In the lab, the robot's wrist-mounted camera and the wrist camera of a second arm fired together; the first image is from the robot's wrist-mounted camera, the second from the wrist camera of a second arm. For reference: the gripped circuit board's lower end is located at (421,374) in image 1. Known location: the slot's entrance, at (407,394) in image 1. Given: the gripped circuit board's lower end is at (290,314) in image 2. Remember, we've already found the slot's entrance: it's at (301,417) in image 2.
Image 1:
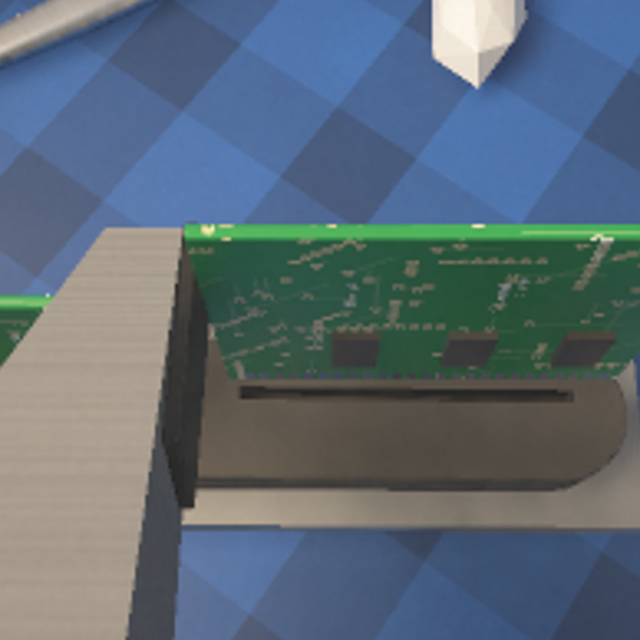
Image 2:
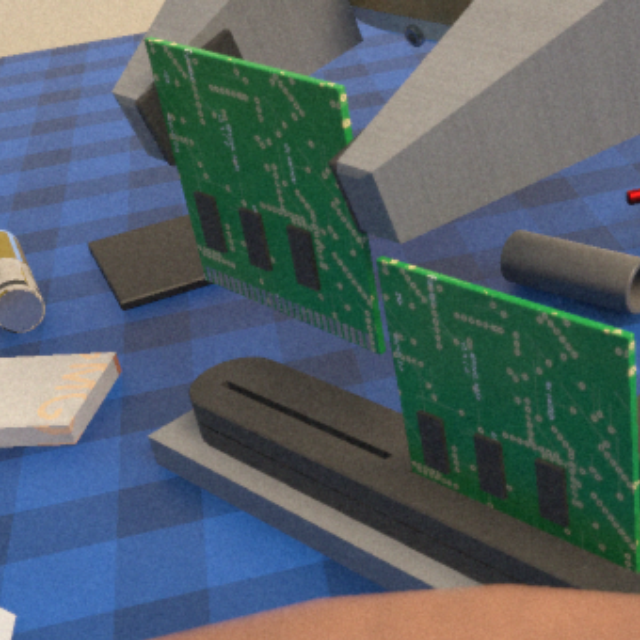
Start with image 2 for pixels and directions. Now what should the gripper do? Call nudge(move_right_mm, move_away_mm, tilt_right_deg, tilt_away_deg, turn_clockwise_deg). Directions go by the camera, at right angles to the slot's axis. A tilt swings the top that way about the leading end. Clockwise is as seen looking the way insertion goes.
nudge(-2.6, -1.0, -1, 3, 0)
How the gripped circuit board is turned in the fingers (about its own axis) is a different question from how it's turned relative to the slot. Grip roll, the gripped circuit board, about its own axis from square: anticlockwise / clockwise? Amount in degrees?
0°
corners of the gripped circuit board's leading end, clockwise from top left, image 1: (234,369), (608,368), (609,379), (234,380)
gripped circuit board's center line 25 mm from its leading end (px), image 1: (438,318)
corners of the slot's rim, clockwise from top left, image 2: (220,384), (227,380), (392,454), (384,459)
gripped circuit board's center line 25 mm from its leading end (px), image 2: (266,200)
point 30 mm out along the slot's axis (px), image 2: (271,291)
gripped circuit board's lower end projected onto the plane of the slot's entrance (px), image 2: (312,412)
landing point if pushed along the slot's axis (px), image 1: (403,411)
